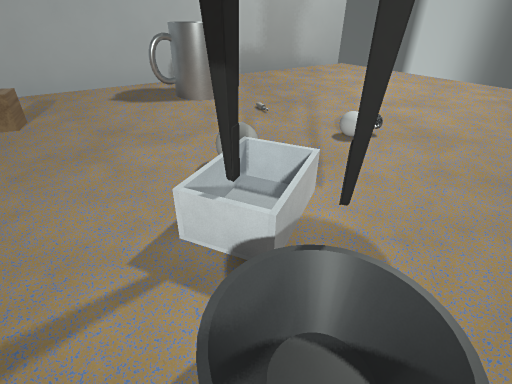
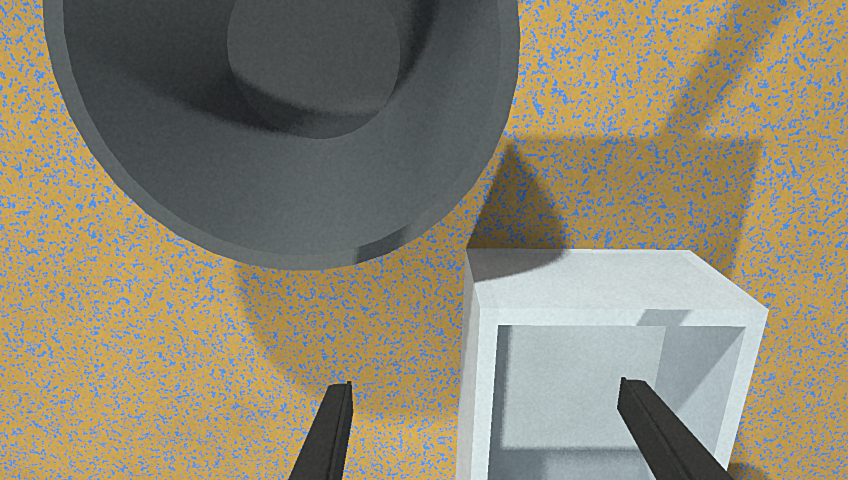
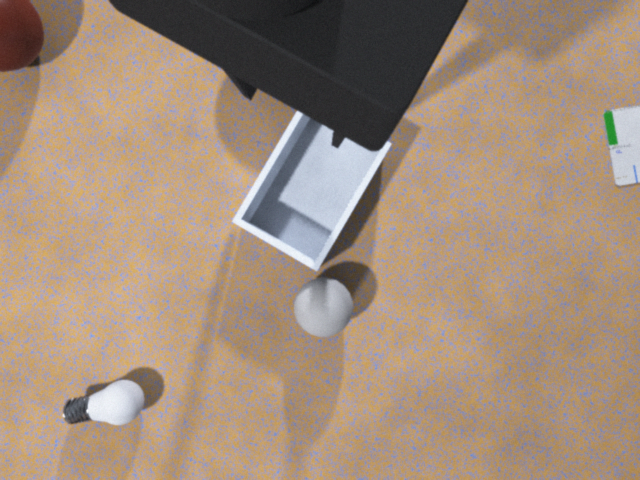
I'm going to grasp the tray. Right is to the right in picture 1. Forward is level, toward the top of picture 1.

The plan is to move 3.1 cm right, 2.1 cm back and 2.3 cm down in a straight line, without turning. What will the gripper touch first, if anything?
The tray
